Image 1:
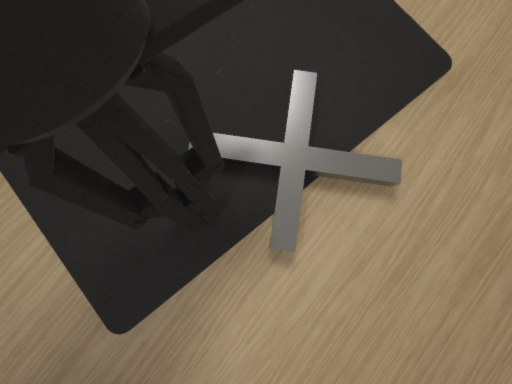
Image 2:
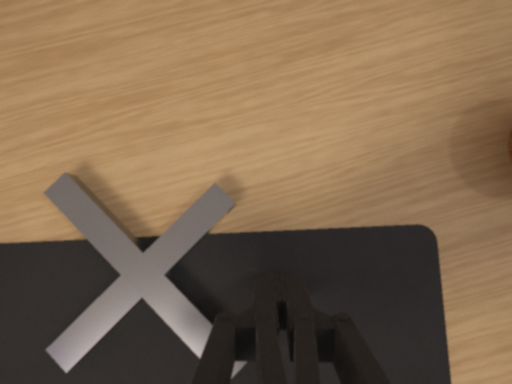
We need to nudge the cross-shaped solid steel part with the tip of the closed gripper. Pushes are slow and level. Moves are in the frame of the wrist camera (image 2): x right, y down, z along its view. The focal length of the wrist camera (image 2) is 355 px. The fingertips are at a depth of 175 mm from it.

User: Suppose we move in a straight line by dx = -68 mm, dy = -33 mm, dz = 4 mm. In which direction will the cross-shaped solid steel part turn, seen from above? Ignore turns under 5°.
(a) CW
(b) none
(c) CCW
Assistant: c
